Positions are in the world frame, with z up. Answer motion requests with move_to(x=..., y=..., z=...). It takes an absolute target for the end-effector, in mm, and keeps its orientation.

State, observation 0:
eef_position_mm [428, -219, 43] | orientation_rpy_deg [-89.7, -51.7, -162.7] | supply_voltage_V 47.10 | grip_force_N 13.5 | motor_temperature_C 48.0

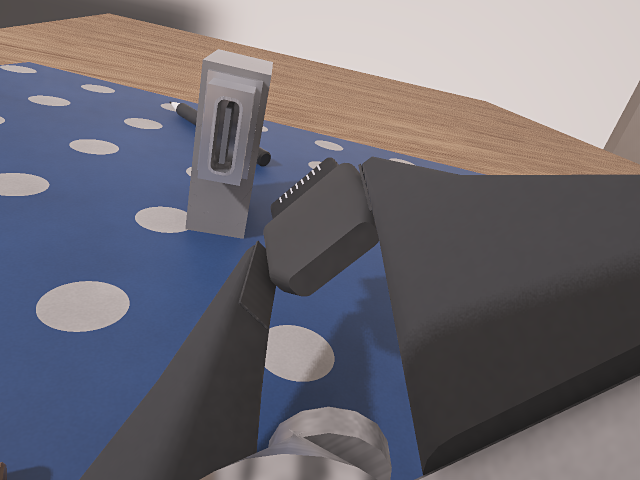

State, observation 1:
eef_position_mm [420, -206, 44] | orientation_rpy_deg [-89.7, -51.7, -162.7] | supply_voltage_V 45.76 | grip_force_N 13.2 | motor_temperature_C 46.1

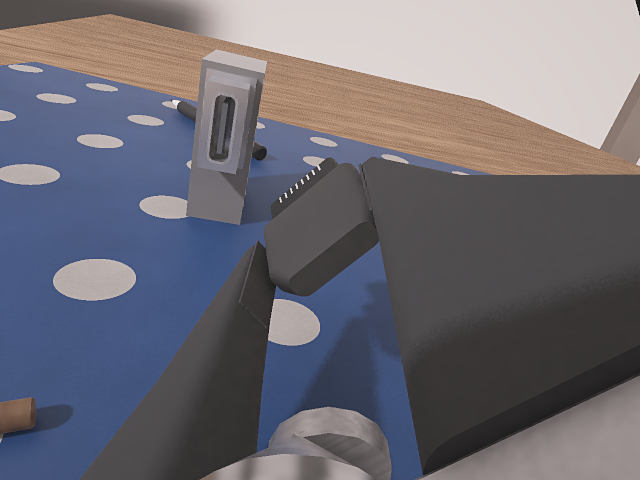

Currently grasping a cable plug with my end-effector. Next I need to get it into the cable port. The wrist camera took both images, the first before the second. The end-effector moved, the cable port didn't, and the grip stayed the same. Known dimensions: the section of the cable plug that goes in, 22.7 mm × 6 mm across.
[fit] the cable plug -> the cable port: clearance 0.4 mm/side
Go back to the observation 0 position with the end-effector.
move_to(x=428, y=-219, z=43)
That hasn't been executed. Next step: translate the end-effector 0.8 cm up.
move_to(x=420, y=-206, z=52)
